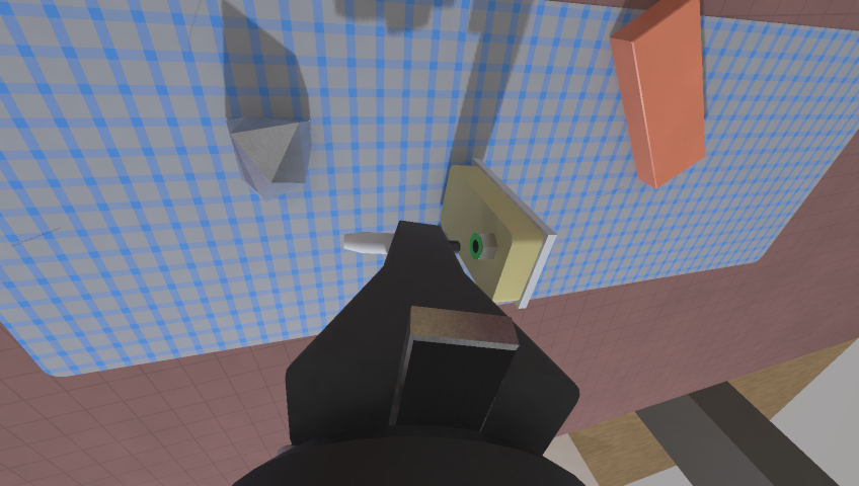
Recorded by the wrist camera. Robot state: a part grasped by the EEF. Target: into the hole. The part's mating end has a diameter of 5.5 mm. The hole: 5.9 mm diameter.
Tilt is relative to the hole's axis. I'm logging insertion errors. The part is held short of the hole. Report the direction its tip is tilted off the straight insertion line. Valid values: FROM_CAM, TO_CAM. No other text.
TO_CAM
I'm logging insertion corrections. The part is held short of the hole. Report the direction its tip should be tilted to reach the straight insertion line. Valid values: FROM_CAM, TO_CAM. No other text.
FROM_CAM
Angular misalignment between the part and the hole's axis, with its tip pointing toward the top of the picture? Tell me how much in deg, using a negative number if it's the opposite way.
-4.5
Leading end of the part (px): (459, 247)
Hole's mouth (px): (475, 246)
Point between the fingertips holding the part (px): (416, 241)
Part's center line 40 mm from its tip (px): (364, 242)
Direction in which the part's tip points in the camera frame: [0.98, 0.05, 0.21]
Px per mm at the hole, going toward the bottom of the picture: 2.3
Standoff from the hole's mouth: 8.2 mm
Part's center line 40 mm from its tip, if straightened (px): (365, 250)
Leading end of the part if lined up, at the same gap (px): (458, 246)
